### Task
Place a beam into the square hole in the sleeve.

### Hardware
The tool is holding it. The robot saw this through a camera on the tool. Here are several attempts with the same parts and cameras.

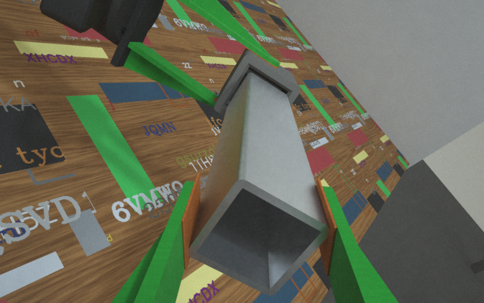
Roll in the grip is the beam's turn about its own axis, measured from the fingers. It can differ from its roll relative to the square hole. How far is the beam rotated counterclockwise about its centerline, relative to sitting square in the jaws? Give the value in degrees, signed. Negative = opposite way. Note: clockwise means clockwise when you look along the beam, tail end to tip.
-30.4

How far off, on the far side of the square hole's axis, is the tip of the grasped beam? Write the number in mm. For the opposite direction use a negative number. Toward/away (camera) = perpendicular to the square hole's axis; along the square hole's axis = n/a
0.2

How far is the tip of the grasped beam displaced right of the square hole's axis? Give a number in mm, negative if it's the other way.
0.1

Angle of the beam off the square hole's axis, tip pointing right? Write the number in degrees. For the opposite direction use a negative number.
0.0

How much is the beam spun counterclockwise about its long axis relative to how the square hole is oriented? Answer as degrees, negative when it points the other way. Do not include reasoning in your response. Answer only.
0.0

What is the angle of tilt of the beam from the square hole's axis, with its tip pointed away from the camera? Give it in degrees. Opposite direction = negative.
-0.4

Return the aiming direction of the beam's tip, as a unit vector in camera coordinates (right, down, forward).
[0.04, -0.41, 0.91]

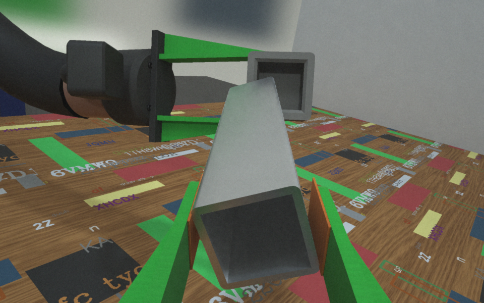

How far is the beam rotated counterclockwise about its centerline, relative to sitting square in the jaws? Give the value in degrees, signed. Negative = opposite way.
17.4

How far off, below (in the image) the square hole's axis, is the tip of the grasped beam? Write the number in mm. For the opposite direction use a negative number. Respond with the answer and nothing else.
12.4

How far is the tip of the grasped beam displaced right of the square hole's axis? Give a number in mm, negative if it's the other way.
-14.7

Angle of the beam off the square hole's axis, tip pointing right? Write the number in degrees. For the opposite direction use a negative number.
-4.6

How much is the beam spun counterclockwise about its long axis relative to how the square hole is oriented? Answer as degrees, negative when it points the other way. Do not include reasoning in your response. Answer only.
17.4

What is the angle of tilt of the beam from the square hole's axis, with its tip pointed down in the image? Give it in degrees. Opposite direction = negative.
-19.8

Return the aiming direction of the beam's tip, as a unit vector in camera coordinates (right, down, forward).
[0.04, -0.41, 0.91]
